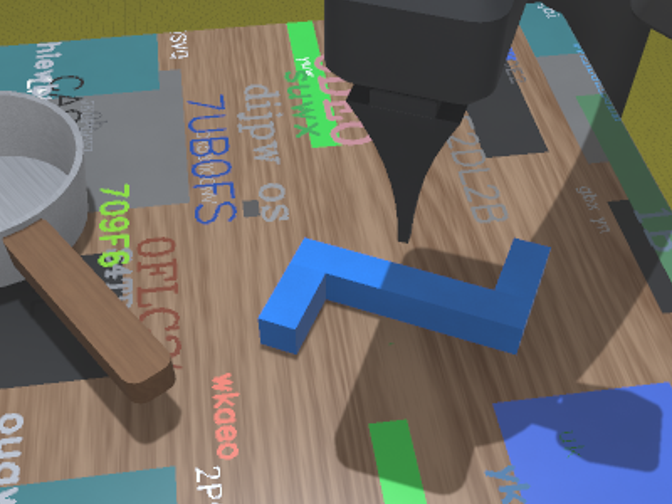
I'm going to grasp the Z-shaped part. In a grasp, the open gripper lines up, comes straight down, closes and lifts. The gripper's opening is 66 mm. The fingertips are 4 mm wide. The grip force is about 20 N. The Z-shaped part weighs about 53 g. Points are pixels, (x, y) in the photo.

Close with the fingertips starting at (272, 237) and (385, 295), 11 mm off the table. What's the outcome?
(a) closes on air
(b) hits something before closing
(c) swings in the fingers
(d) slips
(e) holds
b
